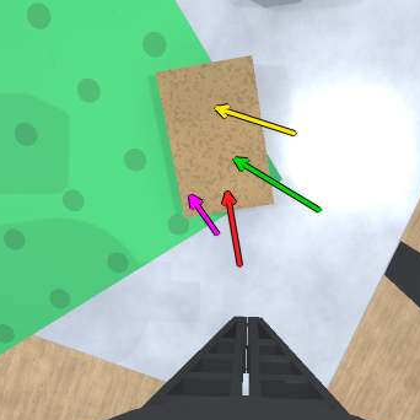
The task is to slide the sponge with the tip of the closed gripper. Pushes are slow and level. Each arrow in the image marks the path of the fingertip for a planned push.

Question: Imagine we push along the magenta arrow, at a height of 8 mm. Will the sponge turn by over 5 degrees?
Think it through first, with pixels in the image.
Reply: The push goes from (217, 233) to (191, 196).
In the image, it goes mostly up.
The center of mass is at (218, 140).
The push's line passes left of the center of mass.
Pushing up, left of the center of mass, turns it clockwise.
Answer: Yes.
